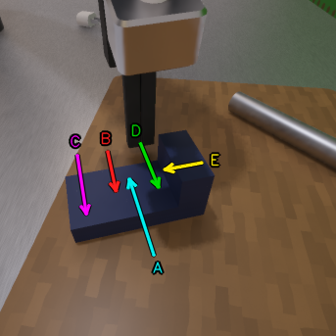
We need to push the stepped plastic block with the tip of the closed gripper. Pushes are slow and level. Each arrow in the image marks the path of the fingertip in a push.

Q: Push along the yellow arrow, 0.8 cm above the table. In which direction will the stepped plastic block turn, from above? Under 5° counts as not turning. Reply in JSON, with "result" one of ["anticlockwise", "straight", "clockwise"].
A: {"result": "anticlockwise"}
